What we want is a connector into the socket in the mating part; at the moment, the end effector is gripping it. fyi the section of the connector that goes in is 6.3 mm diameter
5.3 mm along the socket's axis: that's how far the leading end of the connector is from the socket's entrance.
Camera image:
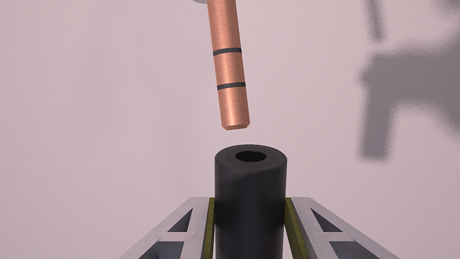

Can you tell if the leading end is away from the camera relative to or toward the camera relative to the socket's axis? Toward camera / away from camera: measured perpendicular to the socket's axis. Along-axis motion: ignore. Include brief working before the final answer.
Leading end at [236, 129], socket at [250, 156]
Gap along the axis ≈ 5.3 mm
Pushed straight in, it lands at [236, 151]
Its miss has a component of 4.6 px away from the camera
Scale that way ≈ 1.66 px/mm
Offset = 4.6 / 1.66 = 2.8 mm
Final answer: away

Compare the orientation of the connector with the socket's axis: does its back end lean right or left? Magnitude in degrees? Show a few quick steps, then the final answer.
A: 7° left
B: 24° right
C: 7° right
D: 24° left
Leading end at [236, 129]
20 mm back along its center line: [225, 39]
If it were straight, that would be at [237, 37]
The difference has a component of 12.3 px left
At about 4.67 px/mm, that's 12.3 / 4.67 = 2.6 mm
Its back end leans asin(2.6 / 20) = 7° that way, so its leading end points right
Final answer: A

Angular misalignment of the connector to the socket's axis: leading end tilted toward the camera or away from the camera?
toward

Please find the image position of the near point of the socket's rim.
[250, 162]

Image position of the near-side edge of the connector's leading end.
[235, 129]

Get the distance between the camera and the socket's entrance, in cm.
9.2 cm

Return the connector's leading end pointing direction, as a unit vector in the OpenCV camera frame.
[0.12, 0.99, 0.00]

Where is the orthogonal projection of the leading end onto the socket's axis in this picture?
[251, 133]

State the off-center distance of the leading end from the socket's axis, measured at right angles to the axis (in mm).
4.2 mm
